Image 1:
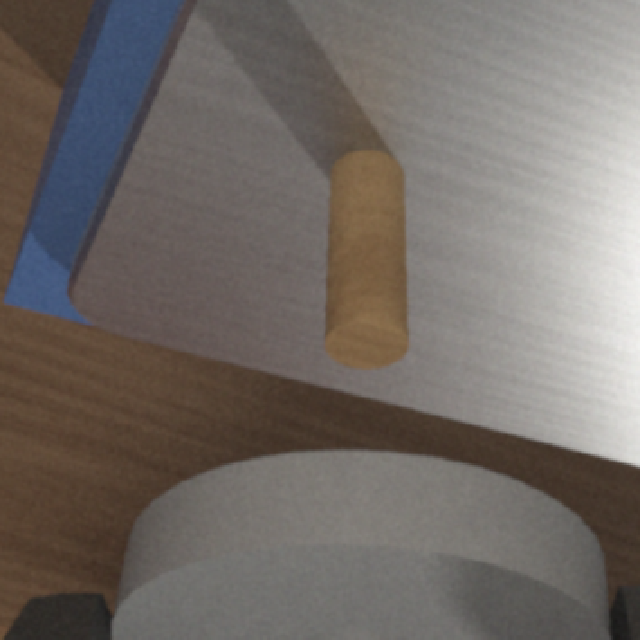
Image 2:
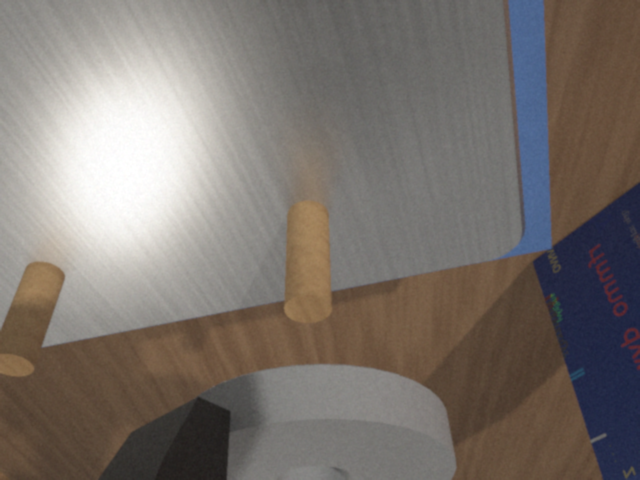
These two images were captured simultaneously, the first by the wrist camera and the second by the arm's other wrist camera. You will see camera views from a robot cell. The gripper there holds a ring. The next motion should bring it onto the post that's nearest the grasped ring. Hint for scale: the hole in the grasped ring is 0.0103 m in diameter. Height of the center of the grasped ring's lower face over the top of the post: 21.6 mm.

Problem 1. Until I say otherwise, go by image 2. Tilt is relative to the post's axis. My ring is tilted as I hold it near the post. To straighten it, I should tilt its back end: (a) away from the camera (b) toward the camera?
b
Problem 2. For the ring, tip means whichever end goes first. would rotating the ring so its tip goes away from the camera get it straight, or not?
yes
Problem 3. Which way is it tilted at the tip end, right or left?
left
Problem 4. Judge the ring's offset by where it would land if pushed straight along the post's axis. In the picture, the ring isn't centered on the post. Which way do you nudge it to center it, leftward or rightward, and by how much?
Leftward, 1 mm
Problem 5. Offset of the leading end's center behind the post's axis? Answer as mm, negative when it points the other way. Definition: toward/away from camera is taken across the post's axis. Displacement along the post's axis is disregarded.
-1
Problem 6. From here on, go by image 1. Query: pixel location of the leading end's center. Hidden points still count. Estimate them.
(366,568)
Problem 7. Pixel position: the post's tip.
(366,345)
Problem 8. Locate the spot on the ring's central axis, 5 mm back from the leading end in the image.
(363,629)
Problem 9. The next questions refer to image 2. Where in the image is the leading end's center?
(312,430)
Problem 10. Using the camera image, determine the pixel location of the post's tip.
(308,309)
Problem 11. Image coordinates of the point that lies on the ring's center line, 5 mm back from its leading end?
(313,464)
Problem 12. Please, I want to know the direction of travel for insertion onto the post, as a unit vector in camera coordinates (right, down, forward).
[-0.01, -0.74, 0.68]
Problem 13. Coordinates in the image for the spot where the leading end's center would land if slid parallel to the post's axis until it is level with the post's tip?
(311,307)
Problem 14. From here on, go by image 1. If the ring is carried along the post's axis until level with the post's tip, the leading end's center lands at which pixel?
(366,349)
